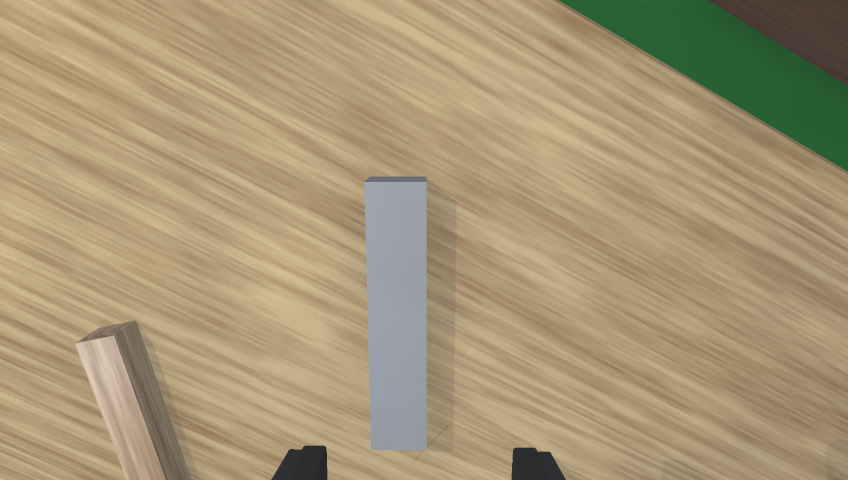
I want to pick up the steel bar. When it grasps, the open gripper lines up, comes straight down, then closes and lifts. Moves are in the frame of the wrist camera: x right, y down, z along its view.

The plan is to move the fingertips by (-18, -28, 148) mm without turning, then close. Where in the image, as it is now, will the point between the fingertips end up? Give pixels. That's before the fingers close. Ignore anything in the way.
(389, 308)

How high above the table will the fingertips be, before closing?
5 mm

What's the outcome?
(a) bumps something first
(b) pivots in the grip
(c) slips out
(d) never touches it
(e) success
e

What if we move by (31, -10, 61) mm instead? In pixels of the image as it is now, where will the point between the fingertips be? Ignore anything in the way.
(500, 383)
